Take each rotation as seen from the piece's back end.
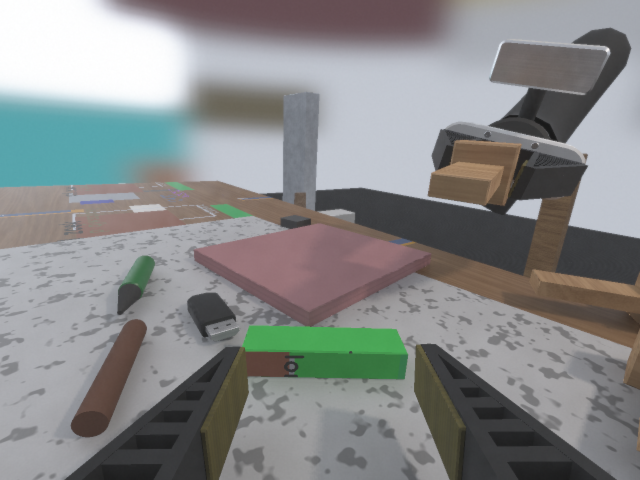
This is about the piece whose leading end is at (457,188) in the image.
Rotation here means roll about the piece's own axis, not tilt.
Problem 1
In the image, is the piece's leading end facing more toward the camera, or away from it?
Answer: Toward

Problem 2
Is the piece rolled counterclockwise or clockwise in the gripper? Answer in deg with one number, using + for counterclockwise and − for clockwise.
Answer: -10
